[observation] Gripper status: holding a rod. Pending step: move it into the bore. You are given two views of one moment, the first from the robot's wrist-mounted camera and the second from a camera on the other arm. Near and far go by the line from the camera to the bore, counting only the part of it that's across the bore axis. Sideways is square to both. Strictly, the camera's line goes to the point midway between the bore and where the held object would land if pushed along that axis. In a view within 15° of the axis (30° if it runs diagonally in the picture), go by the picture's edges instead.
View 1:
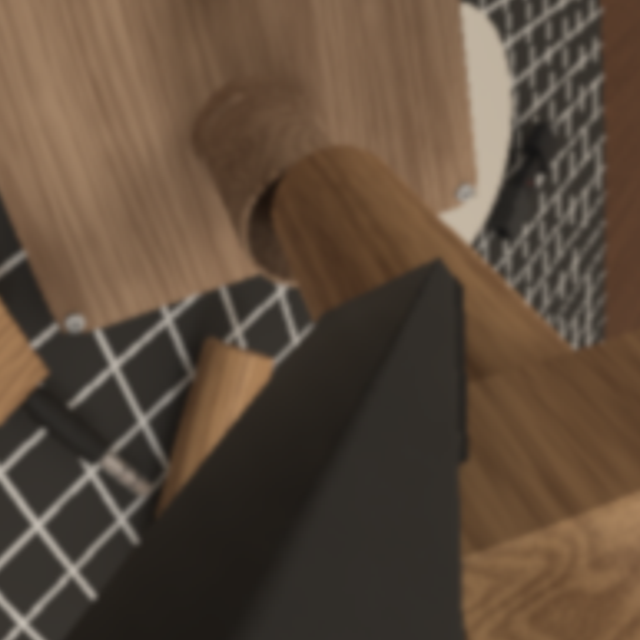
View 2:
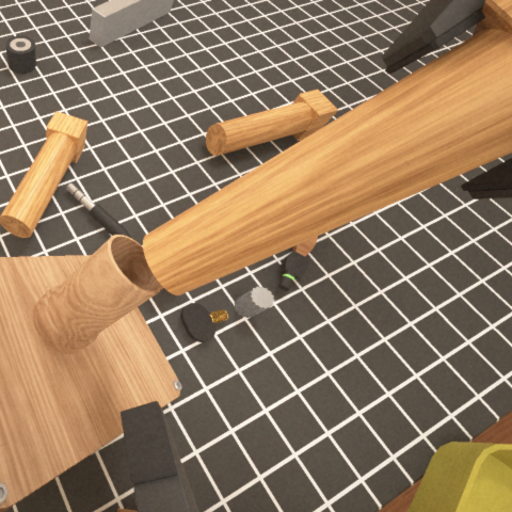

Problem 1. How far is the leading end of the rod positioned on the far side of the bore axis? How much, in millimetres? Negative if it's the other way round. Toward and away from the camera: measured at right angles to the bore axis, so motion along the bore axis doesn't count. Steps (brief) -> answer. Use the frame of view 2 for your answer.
View 2: leading end at [164, 263], bore at [136, 262]
View 1: leading end at [338, 209], bore at [309, 225]
Let g be the gap along the axis, d the offset away from view 2's camera, and s the offset downward in view 2
s ≈ 7.0 mm
In view 2 it looks 7.7 mm out along the axis: 0.88 g + 0.47 d - 0.01 s = 7.7
In view 1 it looks 6.3 mm across the axis (right is positive): -1.0 d - 0.02 s = 6.3
Solving: g = 12.3 mm, d = -6.4 mm
Answer: -6.4

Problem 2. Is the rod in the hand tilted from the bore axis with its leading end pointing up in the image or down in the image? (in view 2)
Up

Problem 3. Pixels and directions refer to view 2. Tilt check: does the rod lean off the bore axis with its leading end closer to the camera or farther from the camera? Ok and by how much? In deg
1 degree closer

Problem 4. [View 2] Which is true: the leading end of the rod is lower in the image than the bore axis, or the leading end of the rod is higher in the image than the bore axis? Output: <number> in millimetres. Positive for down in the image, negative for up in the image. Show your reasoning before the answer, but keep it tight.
Leading end at [164, 263], bore at [136, 262]
Gap along the axis ≈ 12.3 mm
Pushed straight in, it lands at [141, 281]
Its miss has a component of 17.5 px down in the image
Scale that way ≈ 2.48 px/mm
Offset = 17.5 / 2.48 = 7.1 mm
Answer: +7.1
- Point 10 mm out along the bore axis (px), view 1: [323, 247]
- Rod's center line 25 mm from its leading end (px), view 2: [229, 230]
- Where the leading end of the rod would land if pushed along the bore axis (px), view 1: [320, 184]

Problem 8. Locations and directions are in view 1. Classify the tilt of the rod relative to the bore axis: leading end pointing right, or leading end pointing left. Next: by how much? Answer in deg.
5 degrees right

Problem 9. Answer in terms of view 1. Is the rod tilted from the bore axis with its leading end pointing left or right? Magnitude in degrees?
5 degrees right
